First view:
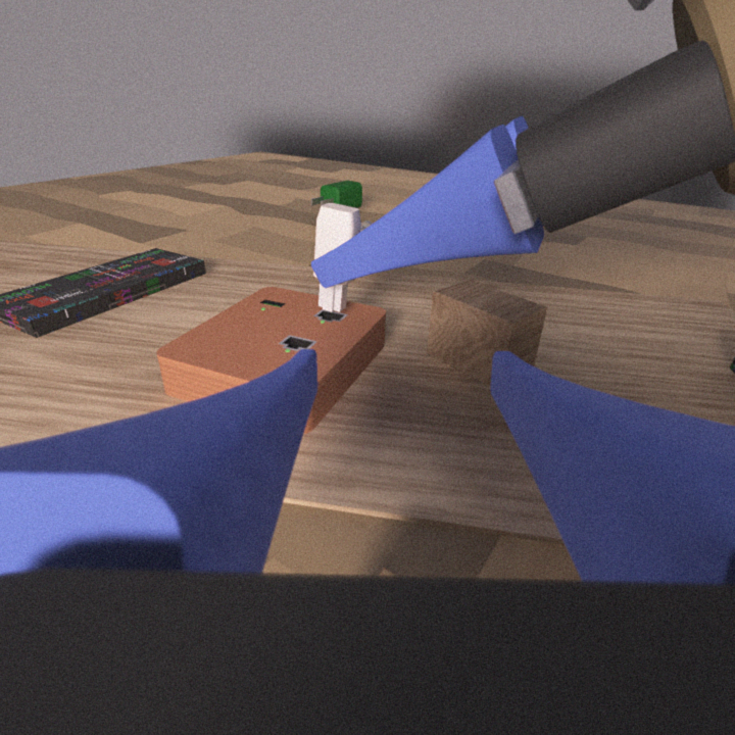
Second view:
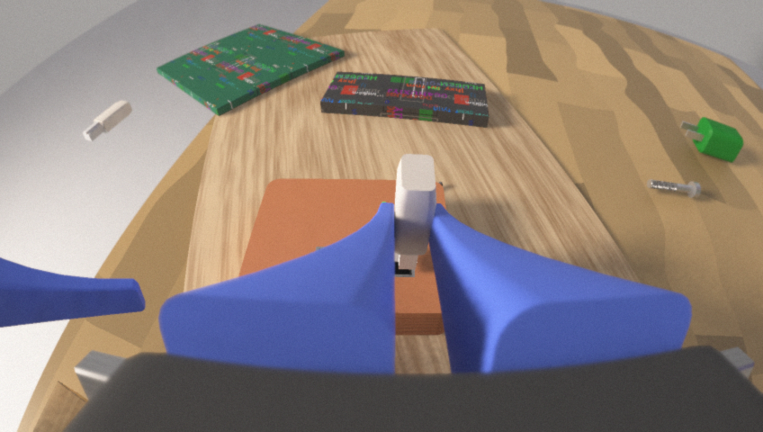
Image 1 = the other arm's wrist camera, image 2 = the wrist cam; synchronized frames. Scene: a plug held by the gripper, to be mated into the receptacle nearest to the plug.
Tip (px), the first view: (332, 307)
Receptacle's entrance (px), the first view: (330, 315)
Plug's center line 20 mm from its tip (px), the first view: (335, 267)
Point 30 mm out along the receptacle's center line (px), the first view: (330, 255)
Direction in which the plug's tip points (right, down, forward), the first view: [-0.11, 0.85, 0.52]
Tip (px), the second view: (406, 256)
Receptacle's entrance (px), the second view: (403, 262)
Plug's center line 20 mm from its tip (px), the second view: (410, 226)
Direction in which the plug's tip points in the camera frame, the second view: [-0.02, 0.62, 0.79]
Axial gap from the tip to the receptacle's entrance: 4 mm
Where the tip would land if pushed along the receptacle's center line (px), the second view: (406, 262)
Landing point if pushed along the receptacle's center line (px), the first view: (332, 314)
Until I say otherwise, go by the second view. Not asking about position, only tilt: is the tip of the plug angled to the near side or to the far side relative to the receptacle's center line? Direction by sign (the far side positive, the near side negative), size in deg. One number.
5
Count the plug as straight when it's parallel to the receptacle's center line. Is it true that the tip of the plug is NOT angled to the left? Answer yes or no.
no
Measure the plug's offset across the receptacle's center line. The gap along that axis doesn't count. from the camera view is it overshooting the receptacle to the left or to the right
to the right
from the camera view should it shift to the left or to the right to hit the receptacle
to the left
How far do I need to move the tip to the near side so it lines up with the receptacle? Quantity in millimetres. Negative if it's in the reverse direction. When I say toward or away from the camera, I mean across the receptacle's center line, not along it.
0
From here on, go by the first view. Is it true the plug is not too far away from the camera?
No
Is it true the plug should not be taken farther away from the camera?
Yes
